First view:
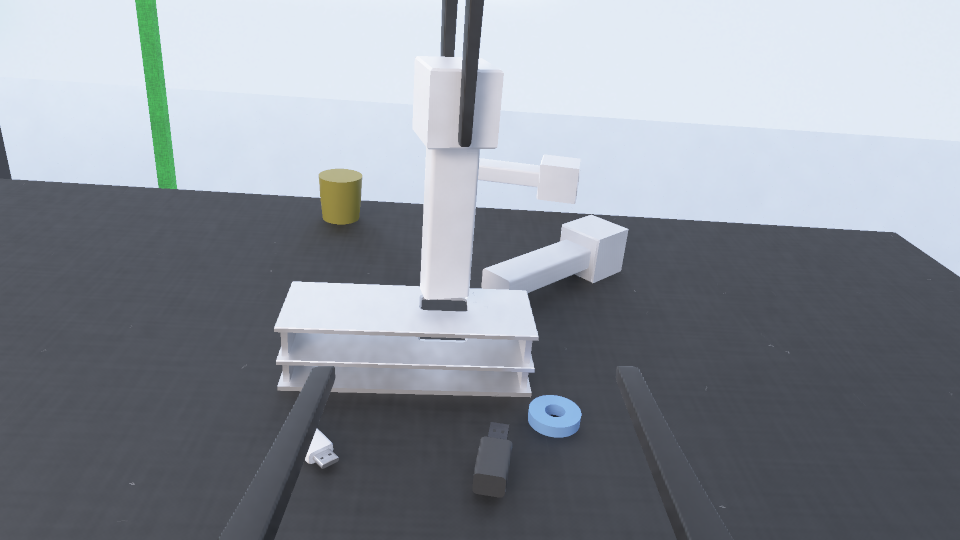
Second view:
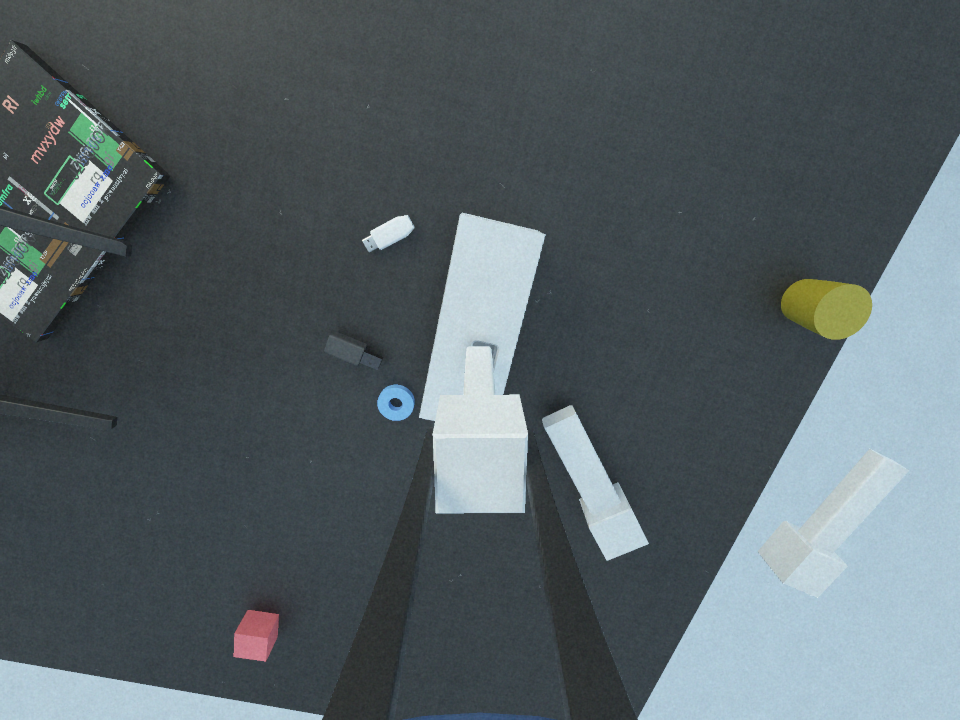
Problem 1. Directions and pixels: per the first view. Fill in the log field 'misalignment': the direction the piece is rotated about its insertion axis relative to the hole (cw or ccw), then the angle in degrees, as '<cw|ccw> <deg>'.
ccw 13

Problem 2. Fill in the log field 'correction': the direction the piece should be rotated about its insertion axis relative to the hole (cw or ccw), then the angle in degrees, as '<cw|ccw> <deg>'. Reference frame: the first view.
cw 13

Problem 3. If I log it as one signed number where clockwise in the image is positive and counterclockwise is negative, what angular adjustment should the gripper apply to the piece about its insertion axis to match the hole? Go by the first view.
13°

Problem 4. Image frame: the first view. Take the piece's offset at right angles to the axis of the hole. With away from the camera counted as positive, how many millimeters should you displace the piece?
1.7 mm

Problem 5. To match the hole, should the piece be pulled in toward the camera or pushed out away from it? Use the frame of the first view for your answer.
Pushed out
